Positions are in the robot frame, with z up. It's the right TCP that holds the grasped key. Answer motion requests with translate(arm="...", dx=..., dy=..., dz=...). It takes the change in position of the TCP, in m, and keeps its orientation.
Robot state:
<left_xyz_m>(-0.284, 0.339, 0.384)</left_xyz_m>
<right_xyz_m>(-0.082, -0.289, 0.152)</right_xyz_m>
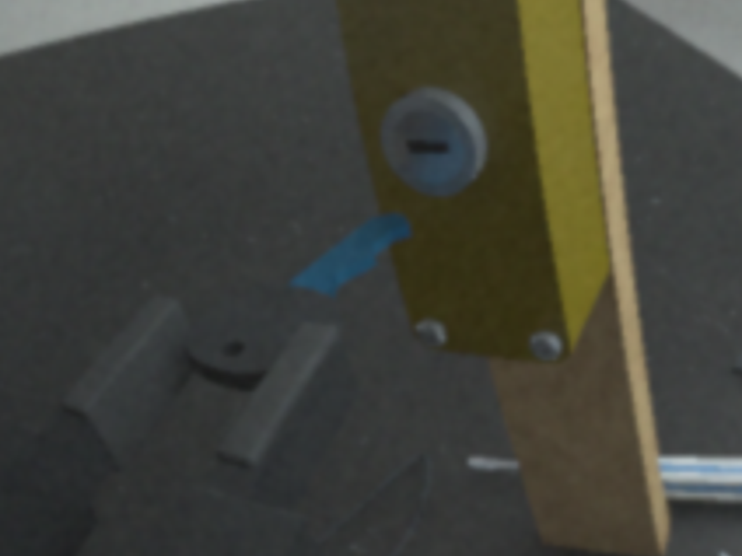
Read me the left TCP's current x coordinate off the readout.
-0.284 m
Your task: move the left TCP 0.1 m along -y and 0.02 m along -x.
translate(arm="left", dx=-0.020, dy=-0.100, dz=0.000)
